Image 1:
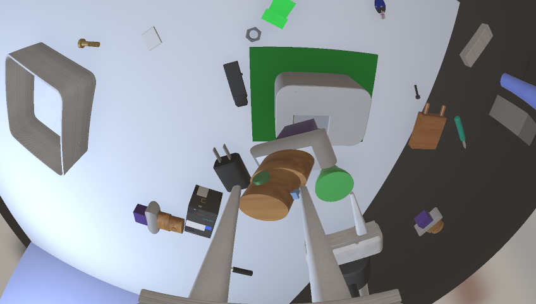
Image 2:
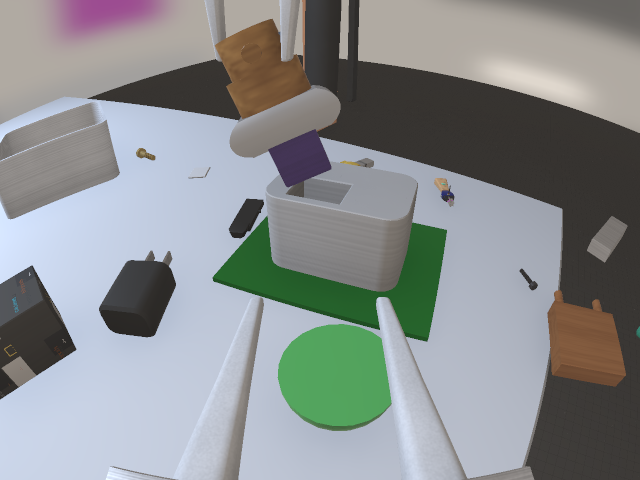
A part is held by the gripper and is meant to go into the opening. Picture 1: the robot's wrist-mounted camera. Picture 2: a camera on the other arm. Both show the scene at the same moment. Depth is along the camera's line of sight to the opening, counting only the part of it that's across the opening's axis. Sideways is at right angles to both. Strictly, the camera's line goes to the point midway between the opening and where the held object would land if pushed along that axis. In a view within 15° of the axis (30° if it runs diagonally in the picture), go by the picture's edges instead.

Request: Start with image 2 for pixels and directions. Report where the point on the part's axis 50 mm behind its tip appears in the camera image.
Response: (270, 89)
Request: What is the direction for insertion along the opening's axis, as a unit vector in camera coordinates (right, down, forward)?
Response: [0.00, 0.80, 0.60]
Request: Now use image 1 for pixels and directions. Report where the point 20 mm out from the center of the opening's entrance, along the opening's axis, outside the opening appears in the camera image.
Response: (315, 140)
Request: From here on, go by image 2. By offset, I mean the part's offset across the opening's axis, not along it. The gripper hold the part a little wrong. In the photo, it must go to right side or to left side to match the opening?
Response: Right side
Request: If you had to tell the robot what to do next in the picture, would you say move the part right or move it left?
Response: I'd say move it right.
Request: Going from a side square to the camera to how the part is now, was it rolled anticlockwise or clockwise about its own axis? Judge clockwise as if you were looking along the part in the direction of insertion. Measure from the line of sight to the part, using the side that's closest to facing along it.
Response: clockwise
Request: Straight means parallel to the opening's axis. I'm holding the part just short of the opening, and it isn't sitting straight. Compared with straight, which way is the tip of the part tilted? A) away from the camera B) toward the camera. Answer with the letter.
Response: B
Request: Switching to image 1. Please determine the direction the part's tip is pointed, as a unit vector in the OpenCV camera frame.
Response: [0.38, -0.54, 0.75]
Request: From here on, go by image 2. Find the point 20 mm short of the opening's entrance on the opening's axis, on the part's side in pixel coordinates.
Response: (320, 155)
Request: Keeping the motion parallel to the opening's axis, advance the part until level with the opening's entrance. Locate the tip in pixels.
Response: (308, 185)
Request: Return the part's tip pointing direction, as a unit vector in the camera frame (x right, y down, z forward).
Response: [0.38, 0.79, 0.48]
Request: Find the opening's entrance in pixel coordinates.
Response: (320, 188)
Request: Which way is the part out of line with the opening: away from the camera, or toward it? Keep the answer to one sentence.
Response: It is out of line away from the camera.
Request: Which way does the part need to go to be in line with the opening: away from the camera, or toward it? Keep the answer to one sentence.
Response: It needs to go toward the camera.
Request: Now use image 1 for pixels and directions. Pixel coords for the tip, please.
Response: (303, 132)
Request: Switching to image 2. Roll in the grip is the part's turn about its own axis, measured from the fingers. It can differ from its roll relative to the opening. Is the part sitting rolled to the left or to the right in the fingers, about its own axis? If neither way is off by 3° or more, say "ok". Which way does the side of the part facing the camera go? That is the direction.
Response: right
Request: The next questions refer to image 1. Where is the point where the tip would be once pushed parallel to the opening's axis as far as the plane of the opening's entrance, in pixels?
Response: (302, 127)
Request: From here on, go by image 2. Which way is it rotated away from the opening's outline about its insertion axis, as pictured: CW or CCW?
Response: CCW
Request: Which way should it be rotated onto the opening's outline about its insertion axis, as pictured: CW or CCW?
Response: CW
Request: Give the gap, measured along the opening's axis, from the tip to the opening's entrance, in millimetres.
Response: 8.0 mm
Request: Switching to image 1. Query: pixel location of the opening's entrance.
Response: (311, 128)
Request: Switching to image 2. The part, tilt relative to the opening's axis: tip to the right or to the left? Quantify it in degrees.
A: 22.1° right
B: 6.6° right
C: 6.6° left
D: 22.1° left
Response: A
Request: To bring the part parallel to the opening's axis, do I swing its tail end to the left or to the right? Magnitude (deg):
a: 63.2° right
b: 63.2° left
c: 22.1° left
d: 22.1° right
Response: d
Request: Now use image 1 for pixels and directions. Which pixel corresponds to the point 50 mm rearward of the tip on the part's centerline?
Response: (282, 170)
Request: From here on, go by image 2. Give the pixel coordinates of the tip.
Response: (308, 172)
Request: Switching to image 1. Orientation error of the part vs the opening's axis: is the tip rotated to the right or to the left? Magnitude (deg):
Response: right, 22.2°
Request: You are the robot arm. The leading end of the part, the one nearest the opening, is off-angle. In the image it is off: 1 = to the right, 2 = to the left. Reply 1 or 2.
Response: 1
